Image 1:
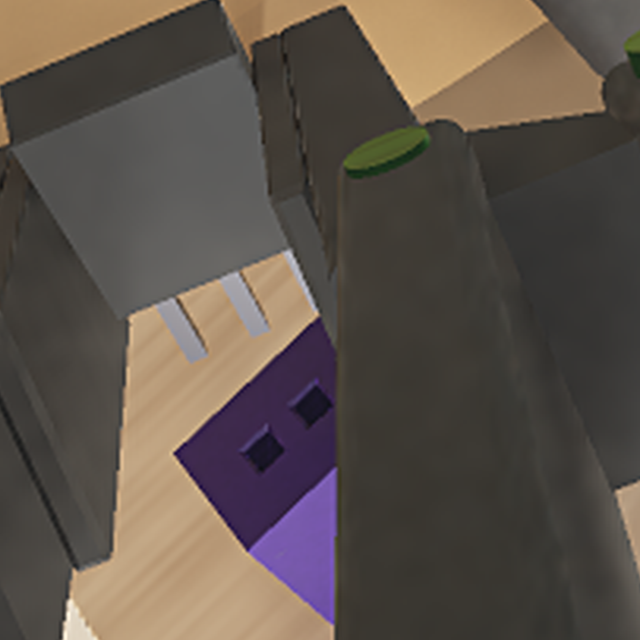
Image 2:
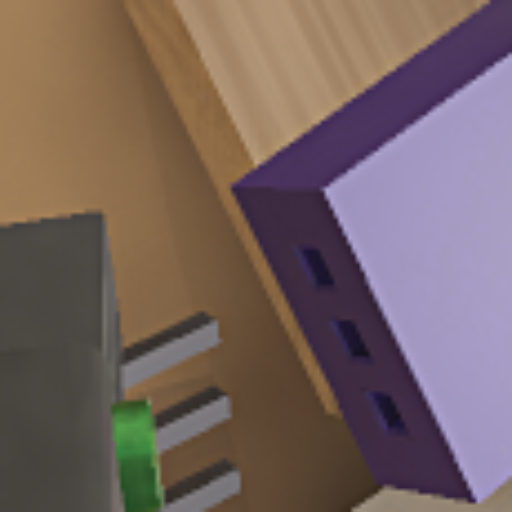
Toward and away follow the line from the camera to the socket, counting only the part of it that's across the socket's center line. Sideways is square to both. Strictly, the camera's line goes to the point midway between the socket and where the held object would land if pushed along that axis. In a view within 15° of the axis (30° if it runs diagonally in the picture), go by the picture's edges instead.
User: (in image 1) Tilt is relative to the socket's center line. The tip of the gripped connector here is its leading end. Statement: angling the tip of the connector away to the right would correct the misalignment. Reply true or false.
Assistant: true

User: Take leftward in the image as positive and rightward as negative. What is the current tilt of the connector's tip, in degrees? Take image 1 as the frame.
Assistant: 10°

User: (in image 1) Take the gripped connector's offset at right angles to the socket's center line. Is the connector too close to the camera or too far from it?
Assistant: Too far

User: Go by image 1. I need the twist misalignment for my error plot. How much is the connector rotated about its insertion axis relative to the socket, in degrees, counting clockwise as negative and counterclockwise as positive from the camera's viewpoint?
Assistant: -19°

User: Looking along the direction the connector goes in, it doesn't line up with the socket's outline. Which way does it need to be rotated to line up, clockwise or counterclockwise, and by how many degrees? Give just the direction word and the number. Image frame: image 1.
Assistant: counterclockwise 19
